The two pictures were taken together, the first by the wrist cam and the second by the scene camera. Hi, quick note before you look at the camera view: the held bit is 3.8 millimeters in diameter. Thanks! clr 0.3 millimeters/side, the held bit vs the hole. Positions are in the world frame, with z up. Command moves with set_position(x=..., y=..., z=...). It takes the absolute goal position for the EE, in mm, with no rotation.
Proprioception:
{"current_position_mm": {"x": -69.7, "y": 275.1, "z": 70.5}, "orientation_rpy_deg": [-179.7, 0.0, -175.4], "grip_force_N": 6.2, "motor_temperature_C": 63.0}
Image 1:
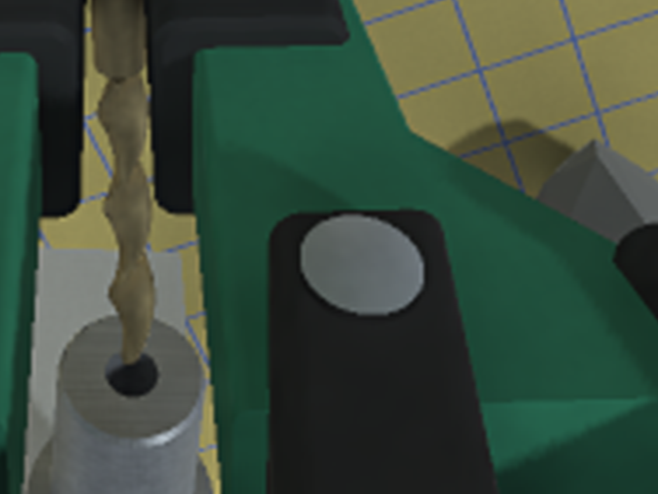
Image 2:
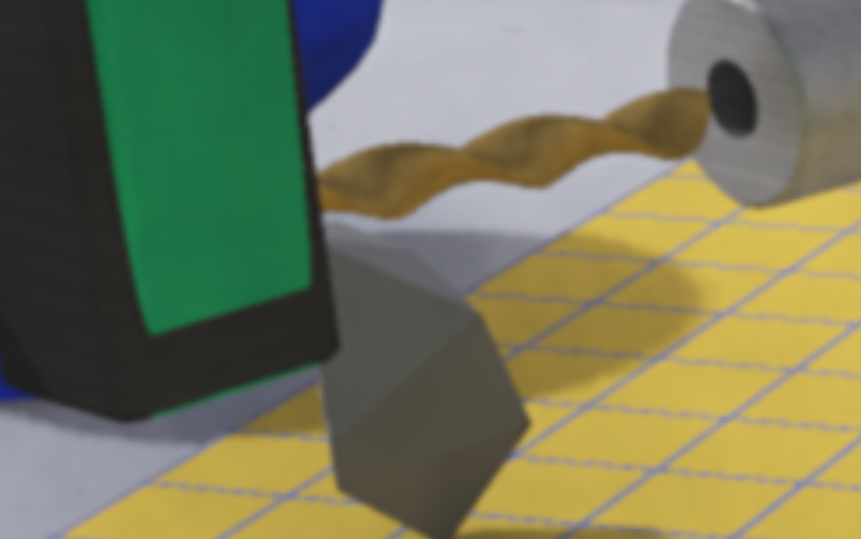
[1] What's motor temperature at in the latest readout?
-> 63.0 C
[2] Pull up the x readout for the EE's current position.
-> -69.7
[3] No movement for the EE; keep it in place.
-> set_position(x=-69.7, y=275.1, z=70.5)
